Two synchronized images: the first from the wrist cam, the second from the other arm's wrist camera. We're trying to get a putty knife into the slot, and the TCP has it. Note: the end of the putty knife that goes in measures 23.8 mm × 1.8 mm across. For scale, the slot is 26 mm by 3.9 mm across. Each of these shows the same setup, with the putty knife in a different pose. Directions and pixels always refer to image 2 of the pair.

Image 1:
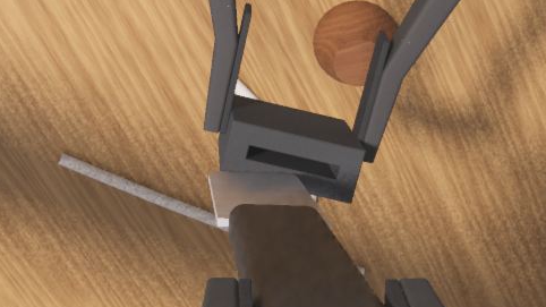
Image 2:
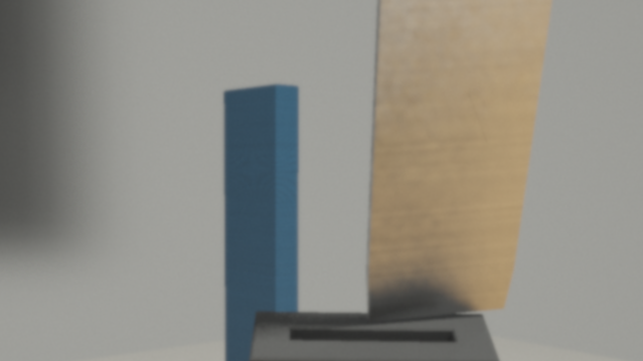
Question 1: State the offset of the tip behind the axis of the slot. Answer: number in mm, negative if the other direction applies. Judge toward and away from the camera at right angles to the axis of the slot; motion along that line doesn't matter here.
6.7
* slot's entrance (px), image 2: (371, 334)

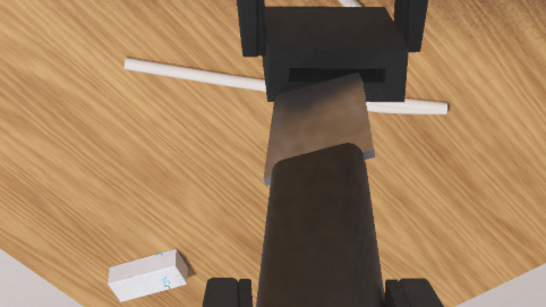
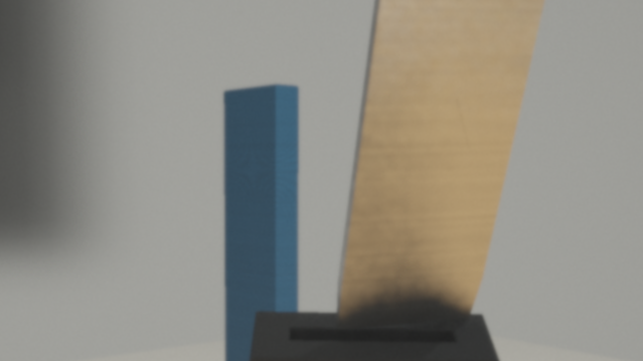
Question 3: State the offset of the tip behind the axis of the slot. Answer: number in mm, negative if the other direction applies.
2.9
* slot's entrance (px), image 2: (371, 334)

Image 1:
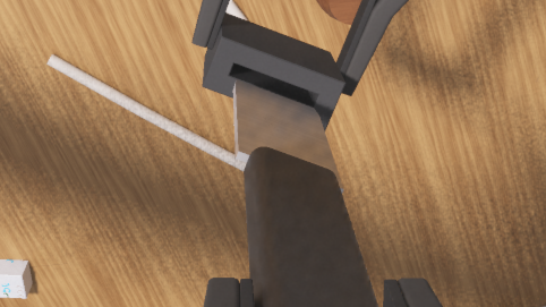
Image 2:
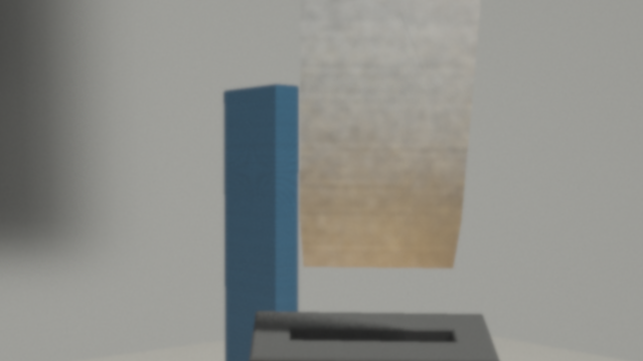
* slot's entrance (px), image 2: (371, 334)

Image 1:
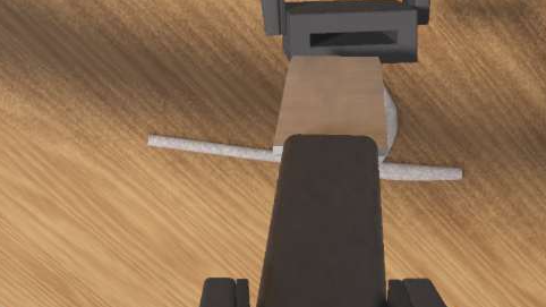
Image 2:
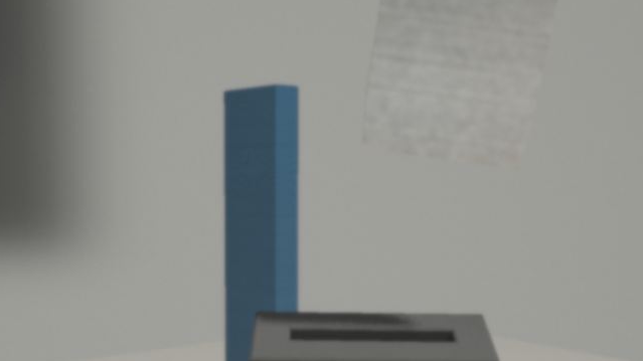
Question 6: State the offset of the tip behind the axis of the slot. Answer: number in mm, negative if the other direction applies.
2.2
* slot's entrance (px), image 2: (371, 334)

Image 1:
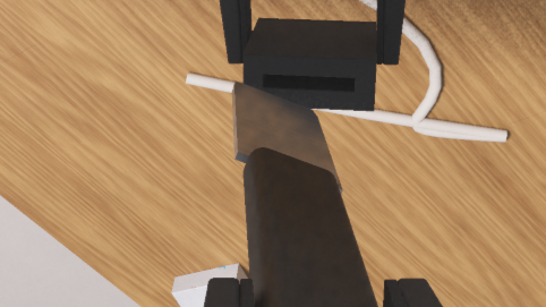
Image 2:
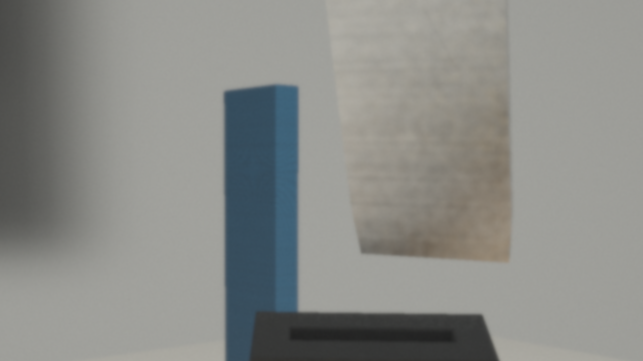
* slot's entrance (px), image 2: (371, 334)

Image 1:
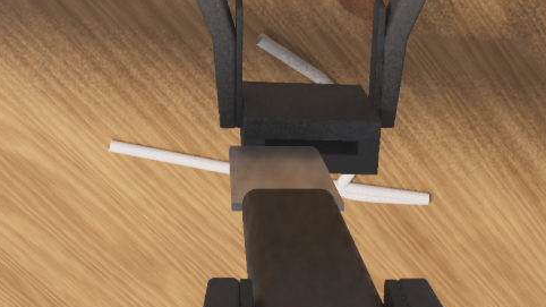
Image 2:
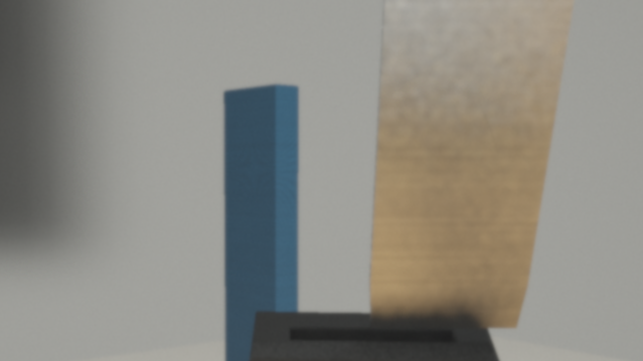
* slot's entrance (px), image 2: (371, 334)
